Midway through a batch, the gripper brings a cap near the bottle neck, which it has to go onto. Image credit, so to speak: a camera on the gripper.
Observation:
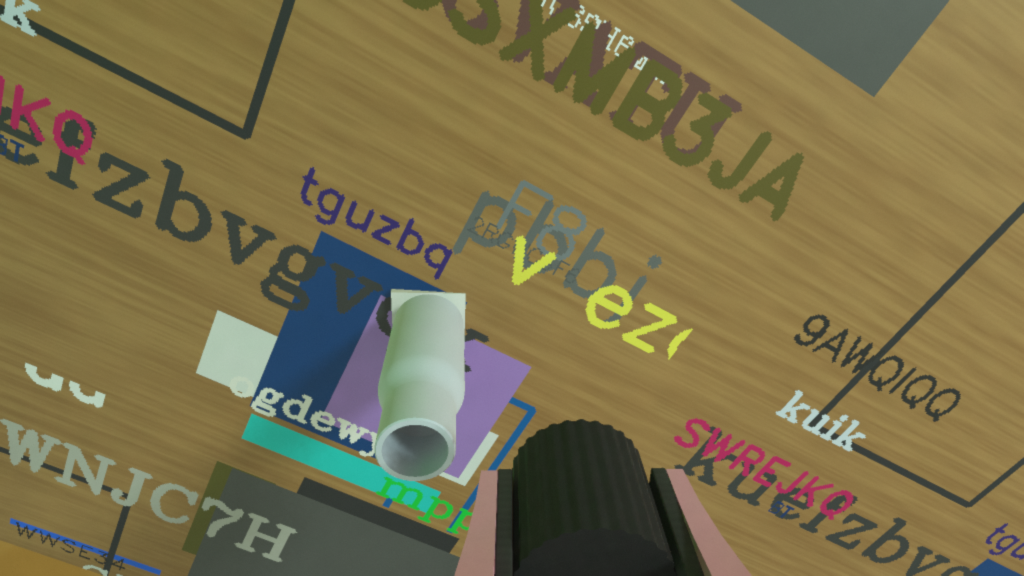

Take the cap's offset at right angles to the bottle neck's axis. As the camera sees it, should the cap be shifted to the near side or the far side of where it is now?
the far side
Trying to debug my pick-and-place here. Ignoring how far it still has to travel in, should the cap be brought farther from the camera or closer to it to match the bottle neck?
Farther
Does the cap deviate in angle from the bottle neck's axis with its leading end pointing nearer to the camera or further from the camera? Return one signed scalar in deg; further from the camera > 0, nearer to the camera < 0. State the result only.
0
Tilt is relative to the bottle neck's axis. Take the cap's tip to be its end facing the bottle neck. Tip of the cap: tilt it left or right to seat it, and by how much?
Left by 5°
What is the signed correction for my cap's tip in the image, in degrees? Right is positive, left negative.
-5°
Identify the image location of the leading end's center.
x=576, y=471
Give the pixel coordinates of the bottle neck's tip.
x=415, y=451
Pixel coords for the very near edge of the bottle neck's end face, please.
x=410, y=419
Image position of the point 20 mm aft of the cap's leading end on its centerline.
x=592, y=572
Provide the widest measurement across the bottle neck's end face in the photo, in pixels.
81 px
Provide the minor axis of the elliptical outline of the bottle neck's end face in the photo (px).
63 px
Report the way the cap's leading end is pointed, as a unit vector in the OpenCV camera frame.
[0.00, -0.42, 0.91]
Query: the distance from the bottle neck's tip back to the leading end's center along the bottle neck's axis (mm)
22.0 mm
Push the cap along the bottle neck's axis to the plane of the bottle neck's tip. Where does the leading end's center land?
x=555, y=398
